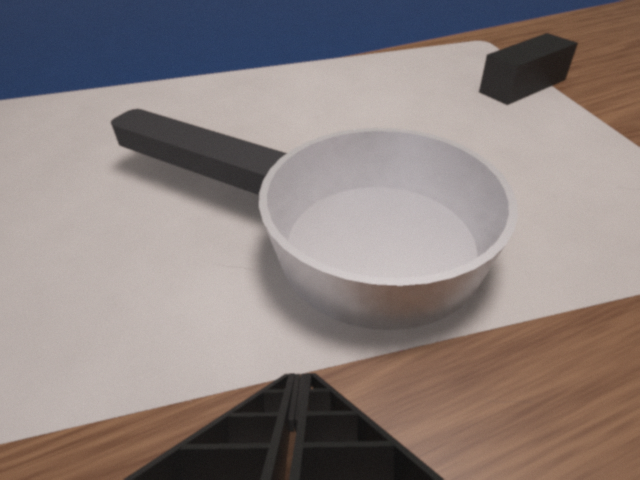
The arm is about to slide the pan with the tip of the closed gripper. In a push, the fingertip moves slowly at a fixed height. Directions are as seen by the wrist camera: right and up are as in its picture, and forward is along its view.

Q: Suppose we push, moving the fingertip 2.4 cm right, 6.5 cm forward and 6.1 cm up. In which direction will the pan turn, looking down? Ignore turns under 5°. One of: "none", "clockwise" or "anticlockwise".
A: none
